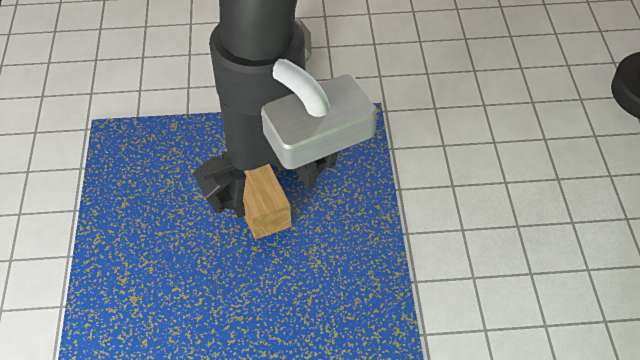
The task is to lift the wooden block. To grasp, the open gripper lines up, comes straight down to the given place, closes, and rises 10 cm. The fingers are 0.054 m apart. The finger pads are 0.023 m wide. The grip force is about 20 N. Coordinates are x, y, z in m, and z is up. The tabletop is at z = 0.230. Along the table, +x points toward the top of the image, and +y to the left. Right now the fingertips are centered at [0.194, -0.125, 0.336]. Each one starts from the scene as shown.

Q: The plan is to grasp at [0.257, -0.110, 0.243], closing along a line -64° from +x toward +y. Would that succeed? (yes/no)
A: yes

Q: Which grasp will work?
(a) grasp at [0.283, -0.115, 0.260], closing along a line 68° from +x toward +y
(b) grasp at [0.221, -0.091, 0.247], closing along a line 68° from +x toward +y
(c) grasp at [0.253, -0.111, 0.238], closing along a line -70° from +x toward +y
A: (c)

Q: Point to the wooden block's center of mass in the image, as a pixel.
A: [261, 201]

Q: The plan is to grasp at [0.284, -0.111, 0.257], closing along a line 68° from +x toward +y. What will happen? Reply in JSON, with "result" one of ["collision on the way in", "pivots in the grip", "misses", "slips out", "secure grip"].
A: {"result": "slips out"}

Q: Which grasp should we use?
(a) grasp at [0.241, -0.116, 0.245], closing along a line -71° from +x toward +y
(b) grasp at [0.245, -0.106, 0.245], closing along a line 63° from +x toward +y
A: (a)

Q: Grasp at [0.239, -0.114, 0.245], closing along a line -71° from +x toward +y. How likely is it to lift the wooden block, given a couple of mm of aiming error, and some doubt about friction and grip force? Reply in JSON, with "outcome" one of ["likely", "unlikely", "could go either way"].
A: {"outcome": "likely"}

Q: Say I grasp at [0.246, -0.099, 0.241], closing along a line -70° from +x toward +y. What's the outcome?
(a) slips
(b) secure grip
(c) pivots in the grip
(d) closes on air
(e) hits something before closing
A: e
